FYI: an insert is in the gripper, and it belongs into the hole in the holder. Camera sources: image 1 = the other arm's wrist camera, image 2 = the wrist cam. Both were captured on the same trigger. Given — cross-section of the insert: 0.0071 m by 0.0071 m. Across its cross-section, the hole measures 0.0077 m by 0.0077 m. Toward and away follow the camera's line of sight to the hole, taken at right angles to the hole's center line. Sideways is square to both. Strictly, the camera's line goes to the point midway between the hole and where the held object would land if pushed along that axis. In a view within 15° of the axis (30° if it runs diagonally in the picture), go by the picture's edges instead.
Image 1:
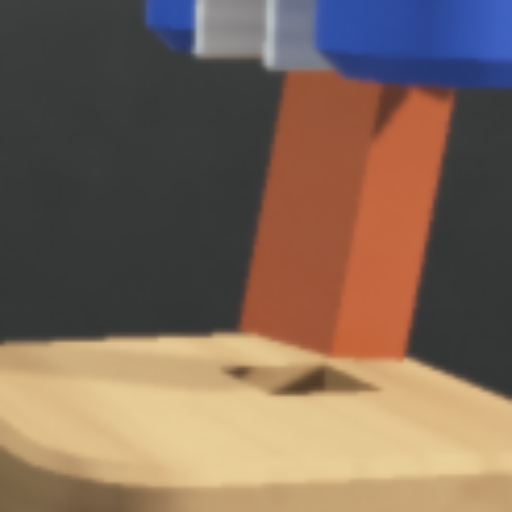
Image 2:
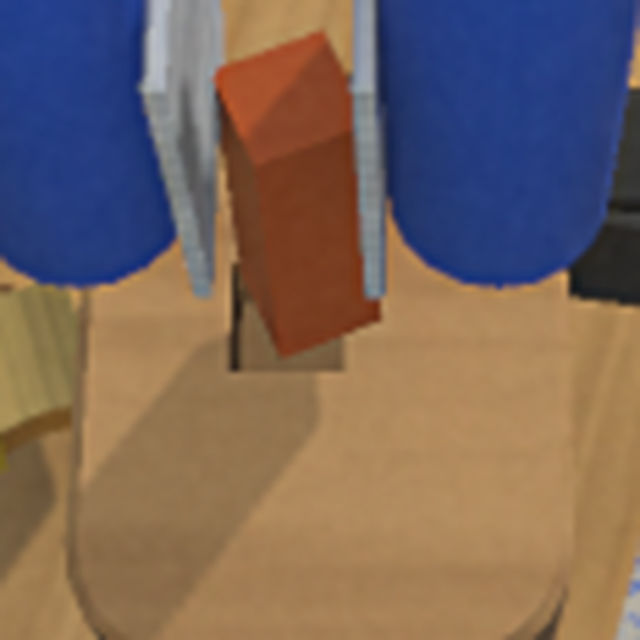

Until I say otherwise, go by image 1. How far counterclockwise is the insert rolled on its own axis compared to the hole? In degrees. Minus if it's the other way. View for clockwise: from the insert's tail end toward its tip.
24

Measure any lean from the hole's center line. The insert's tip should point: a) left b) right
b

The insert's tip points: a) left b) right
a

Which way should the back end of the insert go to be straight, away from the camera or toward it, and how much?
Toward the camera, 5 degrees.

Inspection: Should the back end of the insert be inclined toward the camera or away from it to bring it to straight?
The back end should be inclined 5° toward the camera.

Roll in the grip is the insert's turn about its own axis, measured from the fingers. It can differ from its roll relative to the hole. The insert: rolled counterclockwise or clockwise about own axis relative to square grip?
counterclockwise

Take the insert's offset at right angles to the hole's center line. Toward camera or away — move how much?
1 mm away from the camera.

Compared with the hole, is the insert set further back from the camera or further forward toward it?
Further forward
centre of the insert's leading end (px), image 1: [320, 345]
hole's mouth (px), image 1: [299, 379]
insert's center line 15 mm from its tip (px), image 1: [363, 117]
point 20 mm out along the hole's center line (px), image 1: [307, 75]
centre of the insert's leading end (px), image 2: [310, 296]
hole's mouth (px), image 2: [288, 316]
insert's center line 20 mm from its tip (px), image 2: [293, 134]
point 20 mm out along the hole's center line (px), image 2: [270, 211]
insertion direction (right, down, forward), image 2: [0.00, 0.40, 0.92]
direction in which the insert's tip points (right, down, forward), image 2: [0.01, 0.55, 0.84]
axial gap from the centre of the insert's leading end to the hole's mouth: 3 mm
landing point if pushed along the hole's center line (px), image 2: [312, 308]
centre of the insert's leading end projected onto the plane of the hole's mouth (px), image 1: [319, 384]
